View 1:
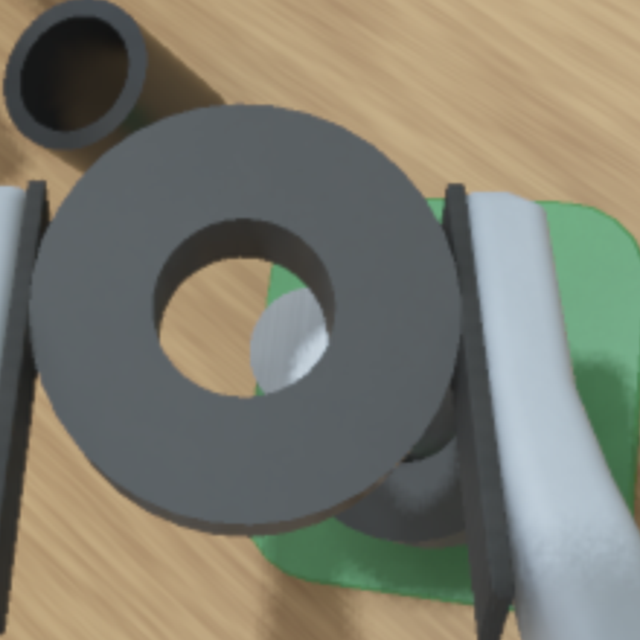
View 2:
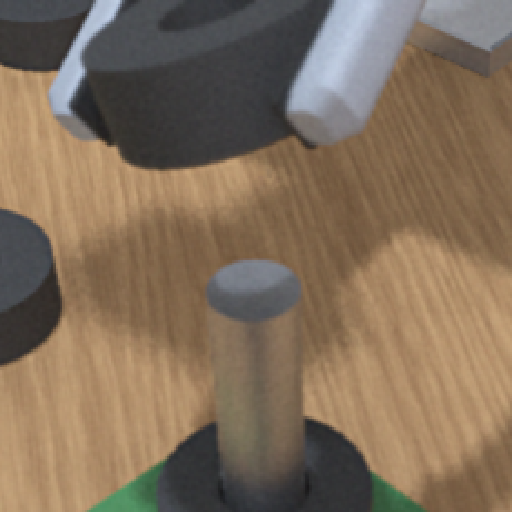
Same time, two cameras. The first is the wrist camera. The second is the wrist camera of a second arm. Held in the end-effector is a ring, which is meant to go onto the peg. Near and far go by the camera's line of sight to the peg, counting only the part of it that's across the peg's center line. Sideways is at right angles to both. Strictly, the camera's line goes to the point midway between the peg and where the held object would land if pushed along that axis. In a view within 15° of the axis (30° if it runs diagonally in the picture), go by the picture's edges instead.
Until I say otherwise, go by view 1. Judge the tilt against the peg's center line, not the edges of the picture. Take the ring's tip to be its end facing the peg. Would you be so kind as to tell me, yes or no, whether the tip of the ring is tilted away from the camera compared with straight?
Yes
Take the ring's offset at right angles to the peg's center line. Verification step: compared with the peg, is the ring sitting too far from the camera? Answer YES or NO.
NO
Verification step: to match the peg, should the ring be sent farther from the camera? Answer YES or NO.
YES
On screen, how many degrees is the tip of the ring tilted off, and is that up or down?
11°, down
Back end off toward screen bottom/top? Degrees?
Toward screen top, 11°
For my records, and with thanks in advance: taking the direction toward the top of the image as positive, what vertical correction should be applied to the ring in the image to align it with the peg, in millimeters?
+1.8 mm
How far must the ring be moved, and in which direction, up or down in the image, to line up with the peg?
1.8 mm up
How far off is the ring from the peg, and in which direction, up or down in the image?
1.8 mm down
